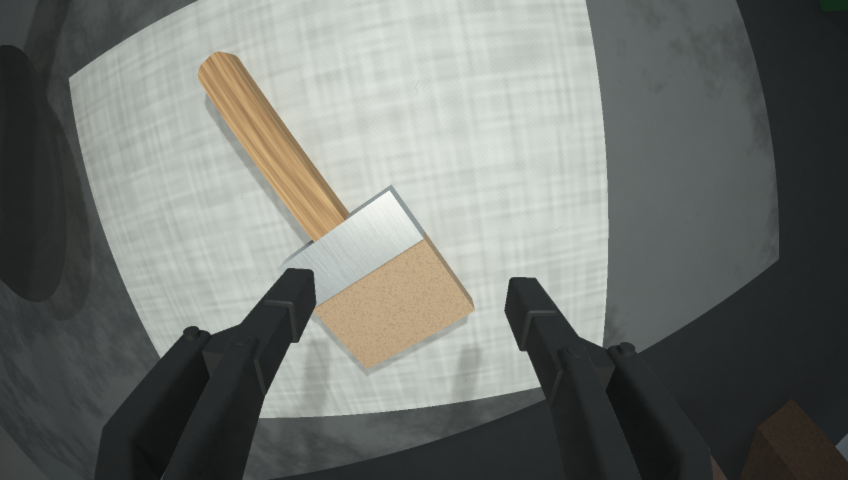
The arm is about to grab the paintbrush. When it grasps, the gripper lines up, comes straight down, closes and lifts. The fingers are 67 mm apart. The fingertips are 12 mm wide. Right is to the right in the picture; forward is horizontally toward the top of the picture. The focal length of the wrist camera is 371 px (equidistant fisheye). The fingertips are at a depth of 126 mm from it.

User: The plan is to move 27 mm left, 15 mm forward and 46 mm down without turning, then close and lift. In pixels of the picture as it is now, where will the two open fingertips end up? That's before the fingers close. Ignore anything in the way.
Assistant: [282, 212] and [427, 217]

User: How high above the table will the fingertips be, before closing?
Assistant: 7 mm

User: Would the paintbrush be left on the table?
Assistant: No.
